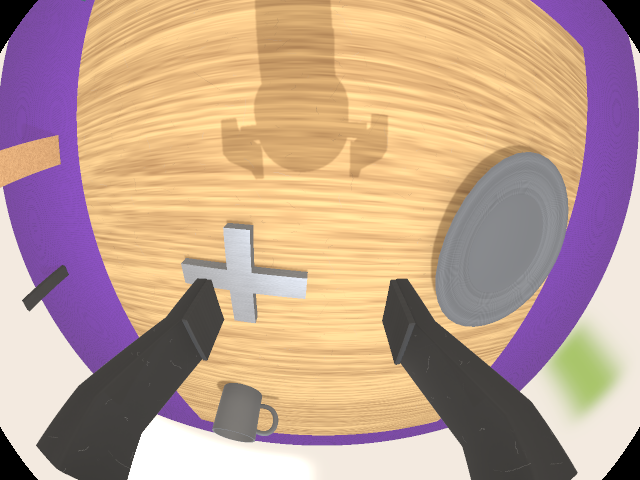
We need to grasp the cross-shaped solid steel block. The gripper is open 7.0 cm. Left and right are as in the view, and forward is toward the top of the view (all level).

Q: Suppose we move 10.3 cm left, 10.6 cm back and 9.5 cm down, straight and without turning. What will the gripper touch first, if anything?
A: Nothing

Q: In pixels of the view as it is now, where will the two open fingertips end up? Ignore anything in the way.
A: (188, 312) and (245, 317)

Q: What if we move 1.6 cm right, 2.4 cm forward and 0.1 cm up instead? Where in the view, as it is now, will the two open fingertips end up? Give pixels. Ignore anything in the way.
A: (242, 252) and (434, 249)

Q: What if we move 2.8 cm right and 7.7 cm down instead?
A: (296, 228) and (395, 228)

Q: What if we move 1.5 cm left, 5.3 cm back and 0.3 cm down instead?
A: (222, 362) and (342, 368)

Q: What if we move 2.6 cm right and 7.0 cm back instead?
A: (291, 386) and (404, 380)
